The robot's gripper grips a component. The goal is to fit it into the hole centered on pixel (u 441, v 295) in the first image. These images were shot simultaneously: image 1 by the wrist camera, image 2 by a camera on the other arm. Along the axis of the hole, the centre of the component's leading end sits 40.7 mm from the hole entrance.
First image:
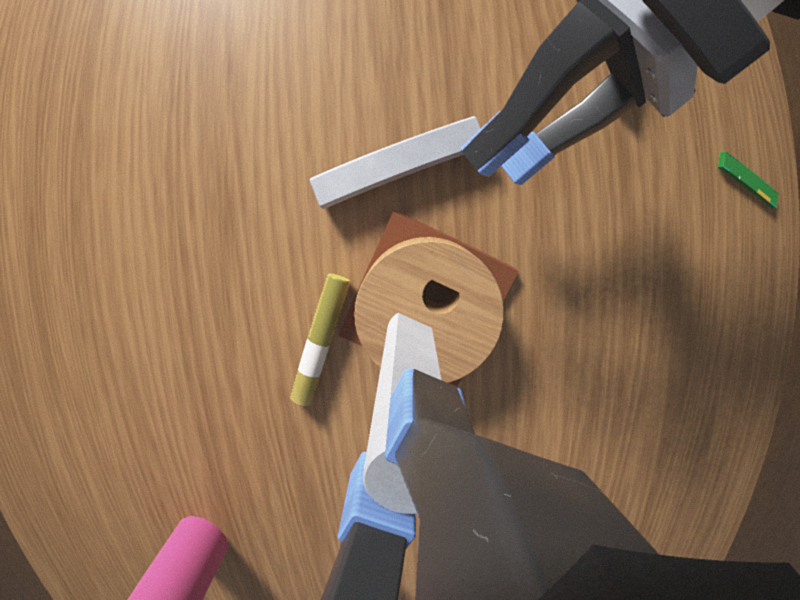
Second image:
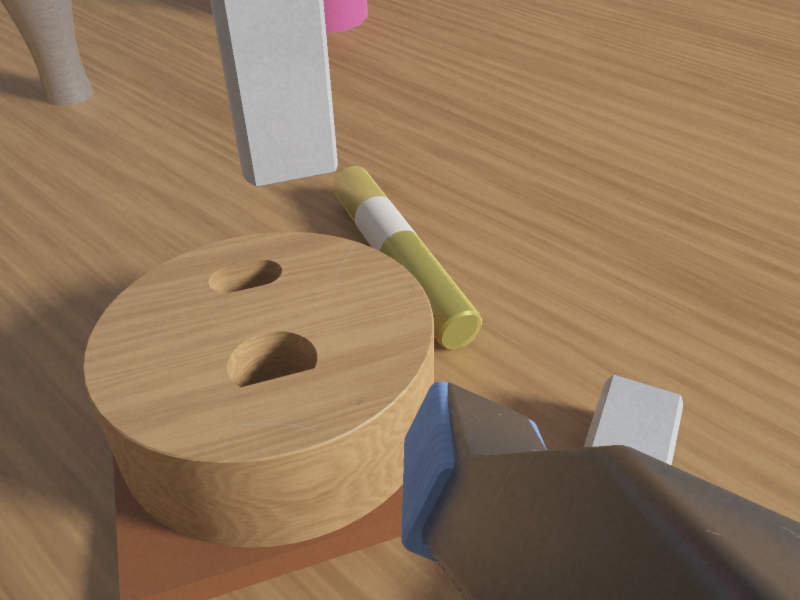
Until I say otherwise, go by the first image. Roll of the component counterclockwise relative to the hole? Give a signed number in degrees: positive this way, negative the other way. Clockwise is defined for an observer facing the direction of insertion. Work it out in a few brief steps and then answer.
Across its leading end, its midline runs from (390, 322) to (428, 339)
Matched to the hole, that would run from (390, 322) to (428, 339)
So it's rolled about 0°
Final answer: 0
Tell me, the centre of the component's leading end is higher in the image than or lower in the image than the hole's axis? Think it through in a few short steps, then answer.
Leading end at (409, 331), hole at (441, 295)
Gap along the axis ≈ 40.7 mm
Pushed straight in, it lands at (409, 309)
Its miss has a component of 13.9 px down in the image
Scale that way ≈ 1.72 px/mm
Offset = 13.9 / 1.72 = 8.1 mm
Final answer: Lower
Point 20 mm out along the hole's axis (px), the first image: (444, 304)
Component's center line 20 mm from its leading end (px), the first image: (409, 345)
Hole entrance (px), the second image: (272, 360)
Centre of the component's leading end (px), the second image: (290, 168)
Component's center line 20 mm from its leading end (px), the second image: (278, 79)
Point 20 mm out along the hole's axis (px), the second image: (259, 294)
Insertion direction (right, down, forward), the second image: [0.03, 0.78, 0.63]
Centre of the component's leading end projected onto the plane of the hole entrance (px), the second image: (309, 311)
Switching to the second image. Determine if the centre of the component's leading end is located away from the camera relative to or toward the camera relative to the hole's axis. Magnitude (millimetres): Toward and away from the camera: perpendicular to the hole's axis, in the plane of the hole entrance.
16.1 mm away
